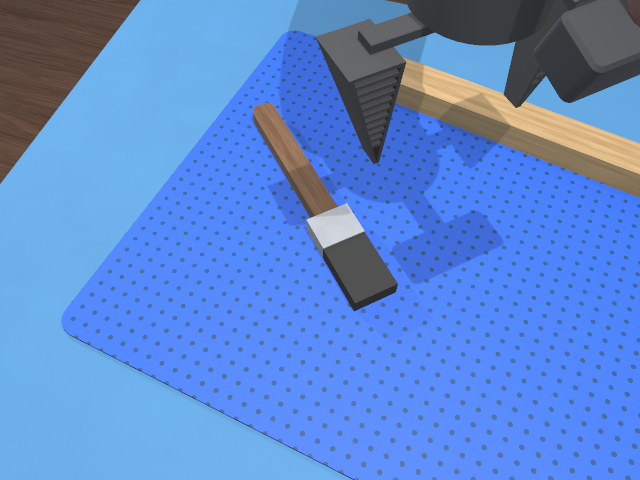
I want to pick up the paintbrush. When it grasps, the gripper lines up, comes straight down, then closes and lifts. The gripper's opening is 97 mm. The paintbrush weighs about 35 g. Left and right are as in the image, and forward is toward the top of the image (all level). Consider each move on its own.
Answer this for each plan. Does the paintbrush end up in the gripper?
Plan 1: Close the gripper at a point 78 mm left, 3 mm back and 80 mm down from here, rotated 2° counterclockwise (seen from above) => Yes
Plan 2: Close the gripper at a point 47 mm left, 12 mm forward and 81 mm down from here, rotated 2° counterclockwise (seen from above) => Yes
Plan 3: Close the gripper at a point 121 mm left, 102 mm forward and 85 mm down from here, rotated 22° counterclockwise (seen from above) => No
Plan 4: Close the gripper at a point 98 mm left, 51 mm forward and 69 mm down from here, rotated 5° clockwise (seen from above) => No
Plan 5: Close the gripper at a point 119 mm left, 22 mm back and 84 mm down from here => No
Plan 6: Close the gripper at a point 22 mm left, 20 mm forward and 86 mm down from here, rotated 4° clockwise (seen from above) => No
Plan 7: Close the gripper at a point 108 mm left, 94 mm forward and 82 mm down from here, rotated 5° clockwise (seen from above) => Yes
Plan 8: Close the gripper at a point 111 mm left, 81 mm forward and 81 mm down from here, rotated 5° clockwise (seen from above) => Yes
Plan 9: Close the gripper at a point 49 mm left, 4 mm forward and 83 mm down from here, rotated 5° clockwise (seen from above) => Yes
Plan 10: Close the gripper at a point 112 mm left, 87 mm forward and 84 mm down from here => Yes
